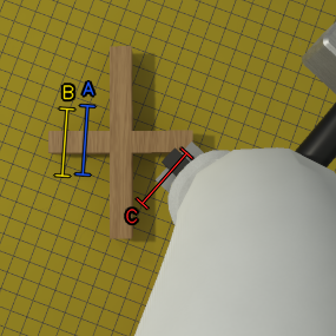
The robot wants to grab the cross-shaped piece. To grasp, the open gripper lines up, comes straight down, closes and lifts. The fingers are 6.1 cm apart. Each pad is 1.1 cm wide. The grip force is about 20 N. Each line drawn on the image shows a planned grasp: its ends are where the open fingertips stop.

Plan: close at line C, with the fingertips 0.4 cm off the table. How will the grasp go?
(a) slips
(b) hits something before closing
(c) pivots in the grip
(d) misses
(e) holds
b
